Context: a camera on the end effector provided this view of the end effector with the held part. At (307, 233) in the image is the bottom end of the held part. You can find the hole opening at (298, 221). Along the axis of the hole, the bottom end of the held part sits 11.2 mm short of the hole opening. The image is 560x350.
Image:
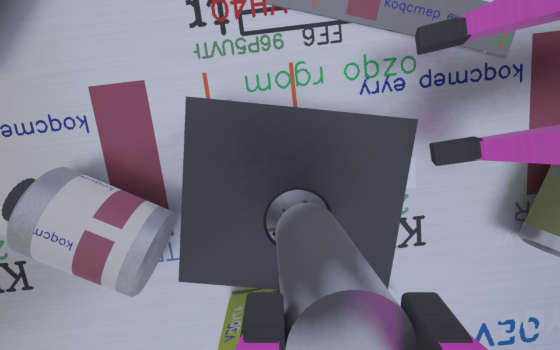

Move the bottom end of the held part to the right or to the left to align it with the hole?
left
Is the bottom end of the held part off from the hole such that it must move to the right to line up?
no
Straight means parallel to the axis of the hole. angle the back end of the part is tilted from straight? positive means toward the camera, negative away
+3°
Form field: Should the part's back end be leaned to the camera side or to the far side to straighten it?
The back end should be leaned 3° to the far side.
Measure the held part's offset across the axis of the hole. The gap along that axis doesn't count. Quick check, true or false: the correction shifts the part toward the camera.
True
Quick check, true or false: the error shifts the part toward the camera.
False
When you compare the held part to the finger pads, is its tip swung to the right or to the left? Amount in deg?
left, 2°
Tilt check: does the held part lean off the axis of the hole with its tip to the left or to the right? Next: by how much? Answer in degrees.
left, 2°
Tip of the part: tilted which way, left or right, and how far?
2° to the left
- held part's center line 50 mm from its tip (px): (323, 276)
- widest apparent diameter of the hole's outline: 64 px
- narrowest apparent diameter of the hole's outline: 60 px
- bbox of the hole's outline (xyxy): [266, 190, 329, 251]
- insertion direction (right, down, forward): [-0.01, -0.21, 0.98]
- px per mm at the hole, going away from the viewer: 1.8
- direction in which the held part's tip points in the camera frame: [-0.04, -0.15, 0.99]
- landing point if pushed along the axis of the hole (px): (305, 225)
